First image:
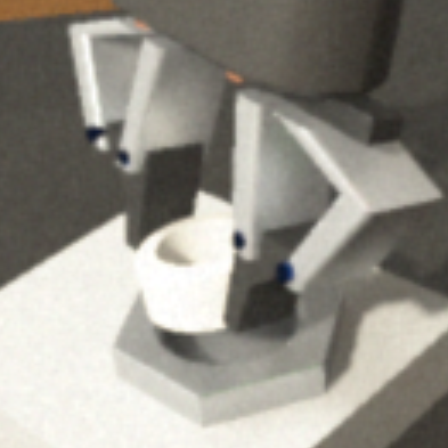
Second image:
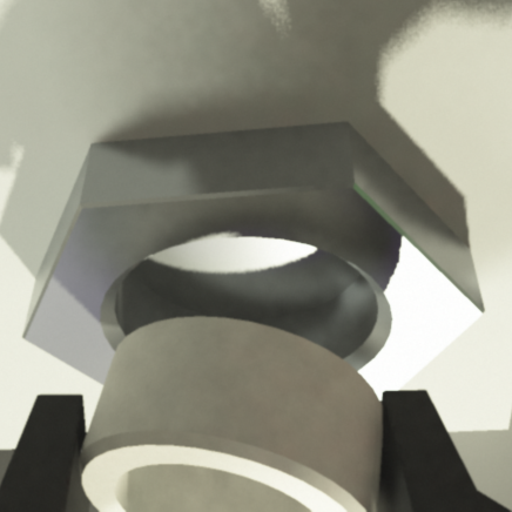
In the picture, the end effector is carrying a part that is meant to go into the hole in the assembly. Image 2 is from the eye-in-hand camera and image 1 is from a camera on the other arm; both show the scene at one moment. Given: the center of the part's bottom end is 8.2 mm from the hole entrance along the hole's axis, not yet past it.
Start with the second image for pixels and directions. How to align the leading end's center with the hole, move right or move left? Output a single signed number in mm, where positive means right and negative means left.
+0.1

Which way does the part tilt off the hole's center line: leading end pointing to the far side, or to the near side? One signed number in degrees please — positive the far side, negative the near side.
+1

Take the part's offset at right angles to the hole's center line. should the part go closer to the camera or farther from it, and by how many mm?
closer to the camera, 2.6 mm

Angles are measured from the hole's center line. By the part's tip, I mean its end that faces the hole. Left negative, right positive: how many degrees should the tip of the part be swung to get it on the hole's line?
-11°

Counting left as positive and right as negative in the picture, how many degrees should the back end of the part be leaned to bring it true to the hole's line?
-11°
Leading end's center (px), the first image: (217, 294)
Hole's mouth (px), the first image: (229, 316)
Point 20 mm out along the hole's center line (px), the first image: (220, 249)
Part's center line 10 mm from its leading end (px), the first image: (208, 257)
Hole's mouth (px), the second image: (245, 327)
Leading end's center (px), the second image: (244, 397)
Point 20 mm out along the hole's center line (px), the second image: (244, 487)
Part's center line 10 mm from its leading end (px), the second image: (227, 478)
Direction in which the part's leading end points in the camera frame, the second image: [0.21, -0.64, 0.73]
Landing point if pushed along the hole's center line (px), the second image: (244, 338)
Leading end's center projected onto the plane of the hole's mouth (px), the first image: (220, 320)

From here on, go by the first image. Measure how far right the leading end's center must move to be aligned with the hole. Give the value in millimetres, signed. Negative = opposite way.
+2.2

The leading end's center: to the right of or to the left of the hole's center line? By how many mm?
Left, 2.2 mm
